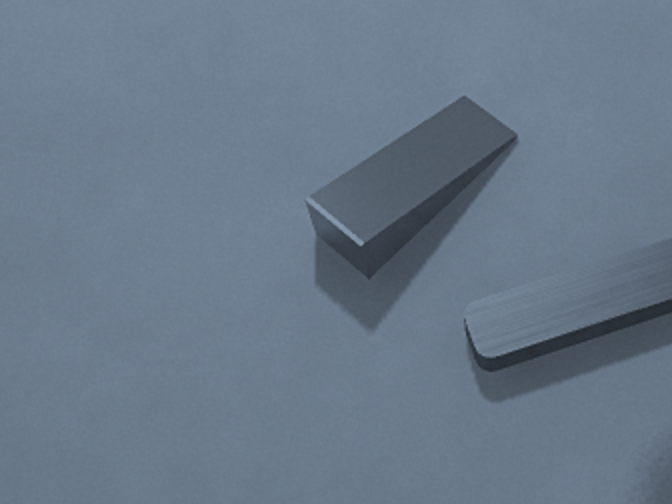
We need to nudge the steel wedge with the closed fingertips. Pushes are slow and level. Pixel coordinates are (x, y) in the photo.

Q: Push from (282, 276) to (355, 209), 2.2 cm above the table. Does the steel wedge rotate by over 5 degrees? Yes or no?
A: No
